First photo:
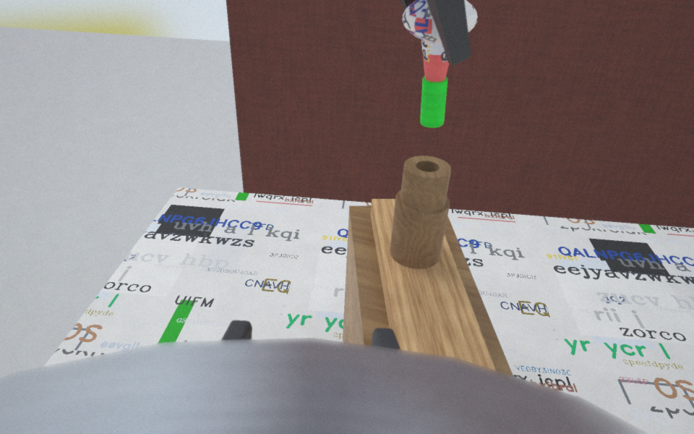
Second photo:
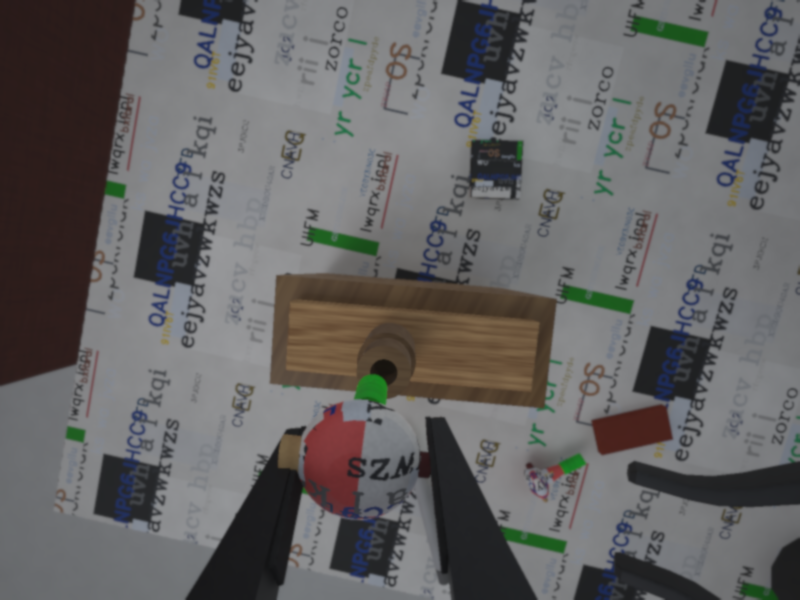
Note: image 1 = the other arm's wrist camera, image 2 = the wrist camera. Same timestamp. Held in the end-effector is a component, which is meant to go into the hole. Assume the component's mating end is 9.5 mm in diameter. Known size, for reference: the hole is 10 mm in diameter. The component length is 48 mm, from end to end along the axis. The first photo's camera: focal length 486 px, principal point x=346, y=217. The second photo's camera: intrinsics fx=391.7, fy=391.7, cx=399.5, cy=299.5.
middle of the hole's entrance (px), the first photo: x=427, y=166
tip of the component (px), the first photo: x=431, y=122
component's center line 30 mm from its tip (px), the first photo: x=437, y=47
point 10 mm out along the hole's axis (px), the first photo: x=430, y=144
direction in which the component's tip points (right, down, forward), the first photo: [0.03, 0.81, 0.58]
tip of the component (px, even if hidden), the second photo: x=372, y=388
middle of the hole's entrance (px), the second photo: x=383, y=372
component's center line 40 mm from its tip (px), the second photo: x=359, y=458
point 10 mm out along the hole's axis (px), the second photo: x=381, y=380
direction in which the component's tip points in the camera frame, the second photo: [0.00, -0.15, 0.99]
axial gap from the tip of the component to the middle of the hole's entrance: 18.5 mm
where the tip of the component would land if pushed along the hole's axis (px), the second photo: x=377, y=372
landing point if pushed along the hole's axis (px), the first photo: x=426, y=163
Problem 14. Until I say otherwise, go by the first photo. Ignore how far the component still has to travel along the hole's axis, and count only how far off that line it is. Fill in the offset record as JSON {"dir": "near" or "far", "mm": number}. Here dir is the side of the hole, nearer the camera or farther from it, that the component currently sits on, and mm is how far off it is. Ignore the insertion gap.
{"dir": "far", "mm": 2.3}
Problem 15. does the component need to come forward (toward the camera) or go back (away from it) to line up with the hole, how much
forward, 2.3 mm
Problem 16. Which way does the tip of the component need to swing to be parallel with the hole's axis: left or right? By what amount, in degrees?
left, 4°
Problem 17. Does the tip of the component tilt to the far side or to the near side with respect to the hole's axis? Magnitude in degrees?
far side, 3°
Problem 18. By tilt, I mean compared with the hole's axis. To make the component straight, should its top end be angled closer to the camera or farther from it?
It should be angled farther from the camera.
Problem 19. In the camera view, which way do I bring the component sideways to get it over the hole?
To the right
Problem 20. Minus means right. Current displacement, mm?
0.8 mm
